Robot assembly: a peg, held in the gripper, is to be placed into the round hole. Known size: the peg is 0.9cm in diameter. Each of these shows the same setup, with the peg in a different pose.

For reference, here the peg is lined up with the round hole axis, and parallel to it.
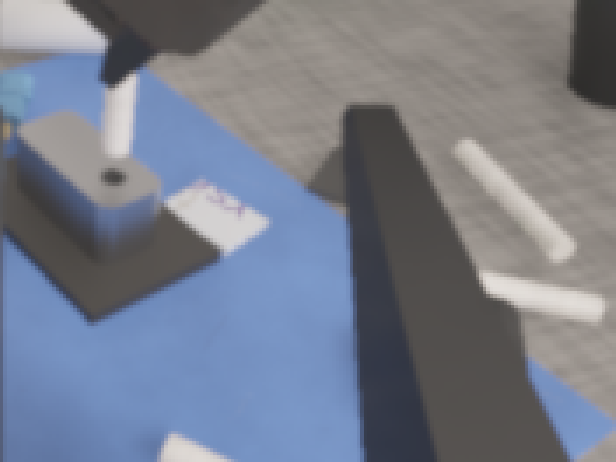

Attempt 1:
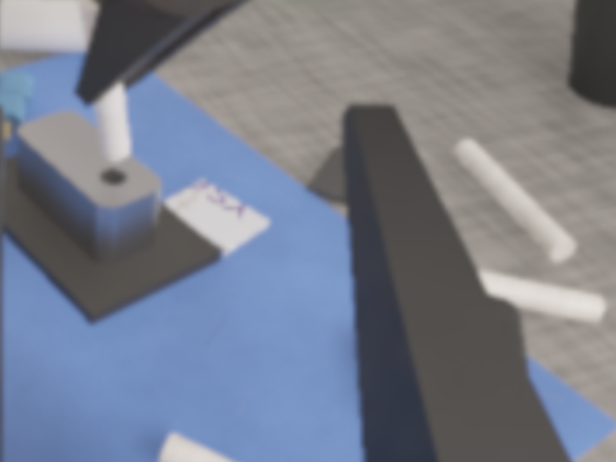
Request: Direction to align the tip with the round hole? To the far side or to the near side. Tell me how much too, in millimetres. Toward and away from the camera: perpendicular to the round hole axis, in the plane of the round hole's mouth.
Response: far side, 2 mm
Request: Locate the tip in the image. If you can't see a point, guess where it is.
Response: [115, 149]
